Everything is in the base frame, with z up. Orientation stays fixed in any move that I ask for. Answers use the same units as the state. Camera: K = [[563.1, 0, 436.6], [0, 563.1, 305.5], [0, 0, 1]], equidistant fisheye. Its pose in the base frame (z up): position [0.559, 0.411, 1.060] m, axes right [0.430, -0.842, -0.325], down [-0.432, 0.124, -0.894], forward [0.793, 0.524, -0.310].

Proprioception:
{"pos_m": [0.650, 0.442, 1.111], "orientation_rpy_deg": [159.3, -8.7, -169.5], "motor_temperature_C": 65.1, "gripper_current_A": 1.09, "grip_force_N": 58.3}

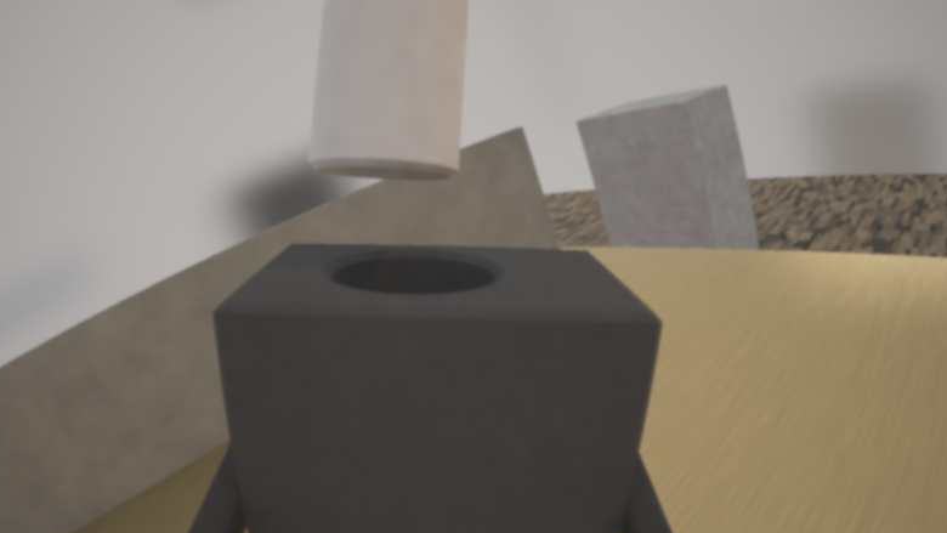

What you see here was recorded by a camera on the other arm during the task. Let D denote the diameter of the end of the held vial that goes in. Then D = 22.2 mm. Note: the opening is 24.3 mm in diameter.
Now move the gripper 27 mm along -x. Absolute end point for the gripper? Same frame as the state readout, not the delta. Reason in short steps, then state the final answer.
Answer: Now at [0.650, 0.442, 1.111]
Move by [-0.027, 0.000, 0.000]
x: 0.650 - 0.027 = 0.623
y: 0.442 + 0.000 = 0.442
z: 1.111 + 0.000 = 1.111
Final answer: [0.623, 0.442, 1.111]
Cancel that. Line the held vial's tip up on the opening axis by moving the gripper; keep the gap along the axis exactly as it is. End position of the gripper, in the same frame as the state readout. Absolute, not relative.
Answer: [0.649, 0.436, 1.109]
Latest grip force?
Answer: 58.3 N
